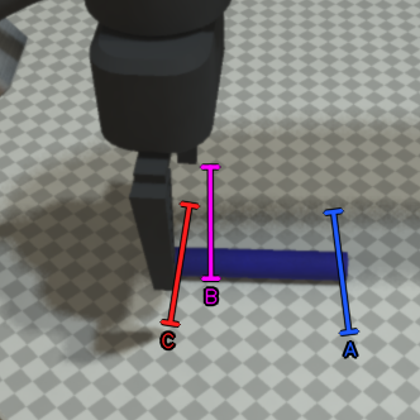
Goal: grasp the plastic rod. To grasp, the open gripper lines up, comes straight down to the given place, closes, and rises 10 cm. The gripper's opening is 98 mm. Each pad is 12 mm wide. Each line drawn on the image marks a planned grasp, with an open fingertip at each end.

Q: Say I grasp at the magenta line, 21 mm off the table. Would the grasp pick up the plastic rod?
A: No.
